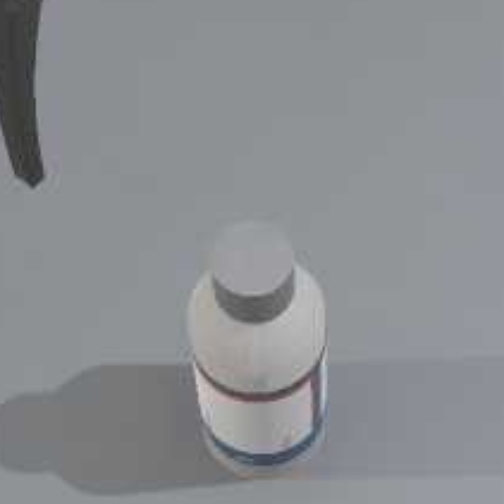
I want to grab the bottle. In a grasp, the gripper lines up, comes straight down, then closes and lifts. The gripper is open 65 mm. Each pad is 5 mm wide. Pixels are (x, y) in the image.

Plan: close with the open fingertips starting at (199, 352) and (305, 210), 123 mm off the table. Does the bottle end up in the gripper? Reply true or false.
true
